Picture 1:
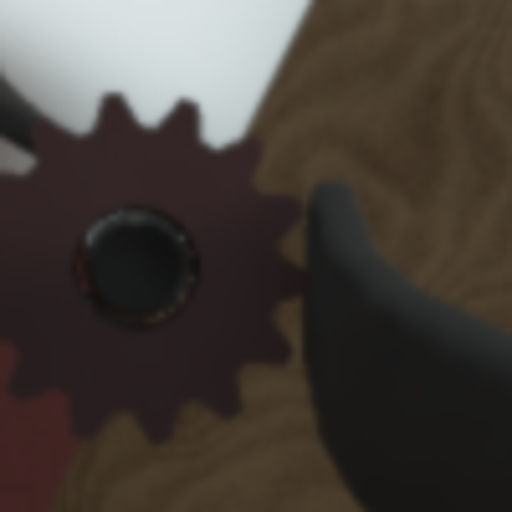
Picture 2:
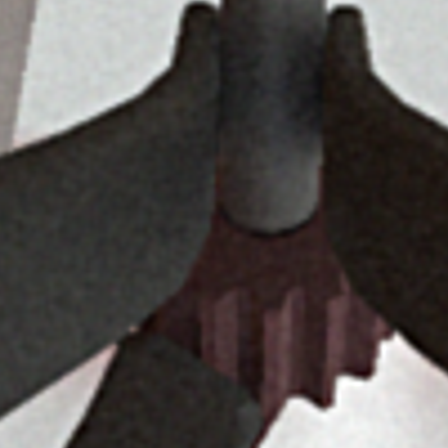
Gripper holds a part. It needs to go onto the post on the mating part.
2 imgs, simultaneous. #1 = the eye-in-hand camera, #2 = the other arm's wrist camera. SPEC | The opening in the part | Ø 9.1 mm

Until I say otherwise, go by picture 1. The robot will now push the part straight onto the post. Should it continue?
Yes. It's lined up and straight, so guide it straight on.
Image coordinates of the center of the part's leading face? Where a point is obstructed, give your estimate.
(136, 267)
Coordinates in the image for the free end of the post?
(137, 266)
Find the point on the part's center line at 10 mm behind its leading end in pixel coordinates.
(136, 268)
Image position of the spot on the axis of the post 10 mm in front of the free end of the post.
(137, 267)
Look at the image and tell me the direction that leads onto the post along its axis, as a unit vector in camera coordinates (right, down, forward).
[-0.04, 0.19, 0.98]
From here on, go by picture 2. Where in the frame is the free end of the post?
(268, 200)
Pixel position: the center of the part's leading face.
(267, 201)
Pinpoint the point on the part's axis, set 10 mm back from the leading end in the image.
(265, 271)
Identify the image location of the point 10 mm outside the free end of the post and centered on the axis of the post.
(266, 269)
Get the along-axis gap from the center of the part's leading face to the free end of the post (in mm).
0.2
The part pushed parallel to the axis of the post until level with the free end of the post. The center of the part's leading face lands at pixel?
(267, 200)
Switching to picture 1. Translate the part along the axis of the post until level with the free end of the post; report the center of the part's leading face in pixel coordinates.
(136, 267)
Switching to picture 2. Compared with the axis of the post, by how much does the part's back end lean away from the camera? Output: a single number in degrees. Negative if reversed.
0
